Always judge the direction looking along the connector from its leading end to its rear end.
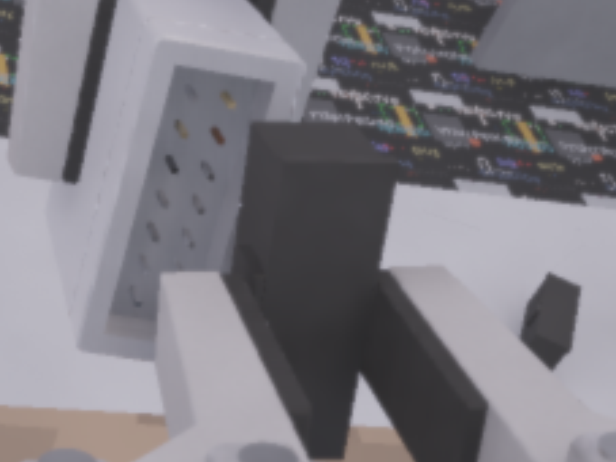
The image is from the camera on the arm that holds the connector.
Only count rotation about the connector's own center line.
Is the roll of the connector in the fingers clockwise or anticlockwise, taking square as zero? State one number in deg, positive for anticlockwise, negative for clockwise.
2
